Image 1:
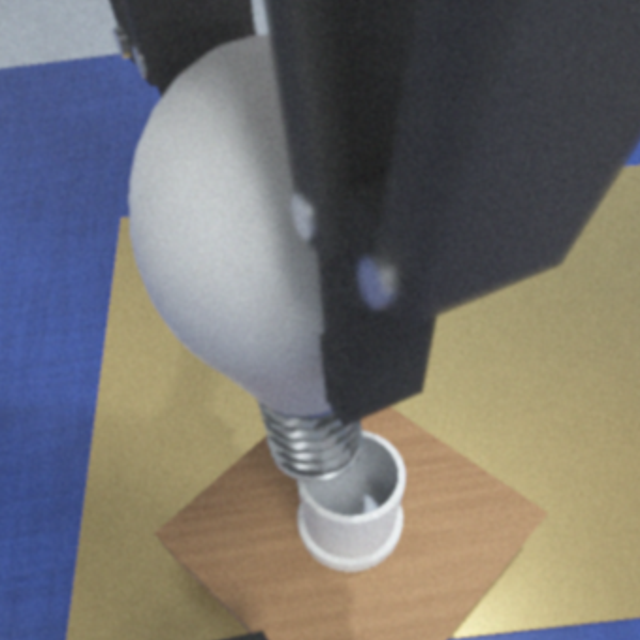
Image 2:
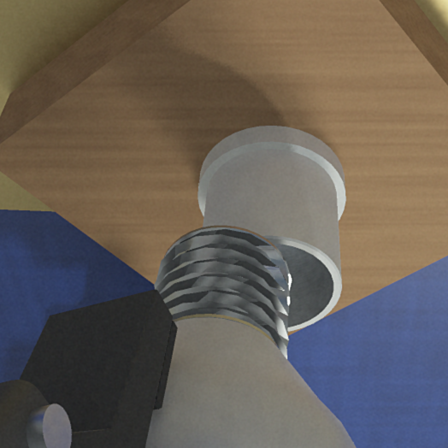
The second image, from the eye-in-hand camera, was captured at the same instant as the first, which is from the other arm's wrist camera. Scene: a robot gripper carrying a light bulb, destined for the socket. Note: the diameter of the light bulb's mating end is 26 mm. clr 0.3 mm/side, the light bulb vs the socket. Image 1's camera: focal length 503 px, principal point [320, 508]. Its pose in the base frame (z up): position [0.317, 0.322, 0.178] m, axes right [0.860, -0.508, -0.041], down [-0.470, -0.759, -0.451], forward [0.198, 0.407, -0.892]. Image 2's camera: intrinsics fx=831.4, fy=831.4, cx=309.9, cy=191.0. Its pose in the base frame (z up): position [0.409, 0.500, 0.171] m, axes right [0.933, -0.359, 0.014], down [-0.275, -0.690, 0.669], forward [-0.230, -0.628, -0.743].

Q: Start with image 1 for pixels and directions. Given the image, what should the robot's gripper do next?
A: Tilt the light bulb's tail end 2 degrees right and 7 degrees toward the camera, pivoting on its leading end. Shift the light bulb 9 mm right and 7 mm toward the camera. Then guide it straight in.
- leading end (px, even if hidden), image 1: [316, 447]
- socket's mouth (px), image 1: [351, 473]
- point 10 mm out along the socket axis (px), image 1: [351, 453]
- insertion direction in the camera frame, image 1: [0.04, 0.45, 0.89]
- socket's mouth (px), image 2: [269, 288]
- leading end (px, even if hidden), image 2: [225, 273]
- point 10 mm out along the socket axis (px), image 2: [268, 326]
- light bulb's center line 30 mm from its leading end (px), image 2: [209, 391]
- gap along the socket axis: 3 mm
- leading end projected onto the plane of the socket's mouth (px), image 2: [226, 261]
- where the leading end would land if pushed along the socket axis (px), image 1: [317, 453]
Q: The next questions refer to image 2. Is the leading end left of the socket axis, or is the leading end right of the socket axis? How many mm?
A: left, 9 mm
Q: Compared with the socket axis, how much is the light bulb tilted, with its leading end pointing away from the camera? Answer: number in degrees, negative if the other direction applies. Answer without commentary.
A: 7
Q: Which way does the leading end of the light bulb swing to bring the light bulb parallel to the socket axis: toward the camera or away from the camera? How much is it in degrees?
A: toward, 7 degrees
